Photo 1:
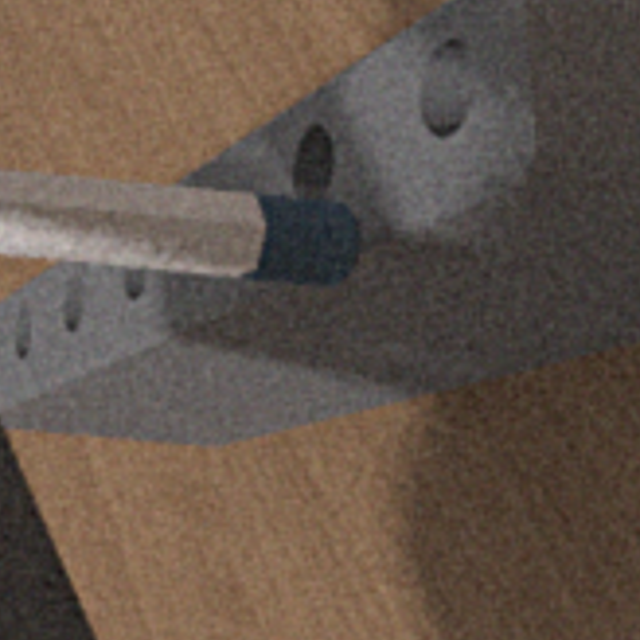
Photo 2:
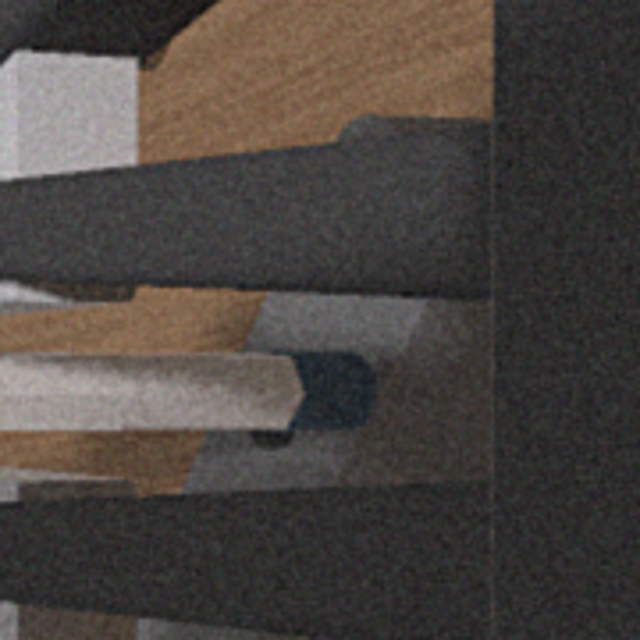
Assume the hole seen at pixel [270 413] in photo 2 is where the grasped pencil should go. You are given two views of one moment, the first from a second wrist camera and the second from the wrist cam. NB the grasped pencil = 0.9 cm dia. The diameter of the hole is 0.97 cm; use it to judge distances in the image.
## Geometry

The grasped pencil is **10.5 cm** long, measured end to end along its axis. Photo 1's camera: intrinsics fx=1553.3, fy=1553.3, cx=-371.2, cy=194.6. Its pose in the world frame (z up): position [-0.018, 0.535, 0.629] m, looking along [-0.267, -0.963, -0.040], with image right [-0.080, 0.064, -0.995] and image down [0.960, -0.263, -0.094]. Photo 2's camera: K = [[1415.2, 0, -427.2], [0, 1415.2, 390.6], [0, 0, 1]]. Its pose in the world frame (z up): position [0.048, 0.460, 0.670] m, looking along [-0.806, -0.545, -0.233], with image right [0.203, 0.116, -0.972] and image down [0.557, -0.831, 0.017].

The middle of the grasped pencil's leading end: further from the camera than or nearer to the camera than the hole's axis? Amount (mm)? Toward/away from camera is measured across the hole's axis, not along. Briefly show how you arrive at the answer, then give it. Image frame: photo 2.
Photo 2: leading end at [352, 390], hole at [270, 413]
Photo 1: leading end at [343, 245], hole at [313, 165]
Let g be the gap along the axis, d the offset away from photo 2's camera, and s the offset downward in photo 2
s ≈ -2.4 mm
In photo 2 it looks -8.4 mm out along the axis: 0.77 g + 0.64 d + 0.01 s = -8.4
In photo 1 it looks 7.9 mm across the axis (down is positive): -0.58 d + 0.81 s = 7.9
Solving: g = 3.2 mm, d = -17.0 mm
Answer: nearer, 17.0 mm
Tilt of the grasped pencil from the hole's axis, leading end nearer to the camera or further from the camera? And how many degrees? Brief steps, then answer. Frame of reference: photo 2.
Leading end at [352, 390]
30 mm back along its center line: [120, 390]
If it were straight, that would be at [117, 395]
The difference has a component of 2.9 px nearer to the camera
At about 5.66 px/mm, that's 2.9 / 5.66 = 0.5 mm
Its back end leans asin(0.5 / 30) = 1° that way, so its leading end points further from the camera
Answer: further, 1°
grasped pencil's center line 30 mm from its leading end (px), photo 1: [61, 217]
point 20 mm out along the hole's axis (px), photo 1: [139, 149]
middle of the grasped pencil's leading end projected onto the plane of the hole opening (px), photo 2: [376, 390]
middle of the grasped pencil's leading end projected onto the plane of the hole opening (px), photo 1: [372, 248]
